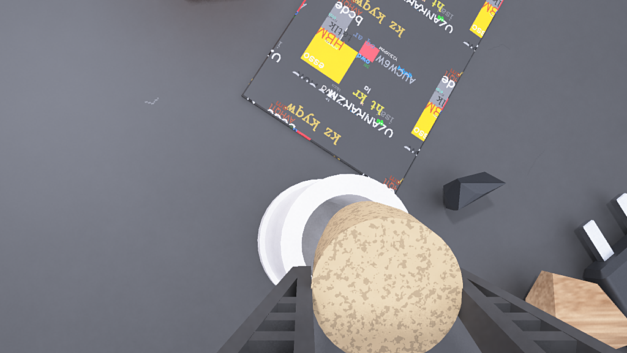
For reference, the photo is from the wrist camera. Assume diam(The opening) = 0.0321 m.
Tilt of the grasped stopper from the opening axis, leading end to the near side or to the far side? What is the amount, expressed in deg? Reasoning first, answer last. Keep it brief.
Leading end at (366, 244)
30 mm back along its center line: (382, 281)
If it were straight, that would be at (408, 248)
The difference has a component of 21.7 px to the near side
At about 4.05 px/mm, that's 21.7 / 4.05 = 5.4 mm
Its back end leans asin(5.4 / 30) = 10° that way, so its leading end points to the far side
Answer: 10° to the far side
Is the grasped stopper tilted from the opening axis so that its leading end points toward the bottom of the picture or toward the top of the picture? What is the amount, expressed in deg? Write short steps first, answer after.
Leading end at (366, 244)
30 mm back along its center line: (382, 281)
If it were straight, that would be at (408, 248)
The difference has a component of 35.0 px toward the bottom of the picture
At about 4.36 px/mm, that's 35.0 / 4.36 = 8.0 mm
Its back end leans asin(8.0 / 30) = 15° that way, so its leading end points toward the top of the picture
Answer: 15° up
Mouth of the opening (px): (350, 243)
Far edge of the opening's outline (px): (396, 248)
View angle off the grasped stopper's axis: 18°
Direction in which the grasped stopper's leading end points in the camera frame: [0.00, -0.15, 0.99]
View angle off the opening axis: 17°
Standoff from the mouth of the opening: 15.7 mm
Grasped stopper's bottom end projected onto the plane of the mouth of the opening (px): (350, 243)
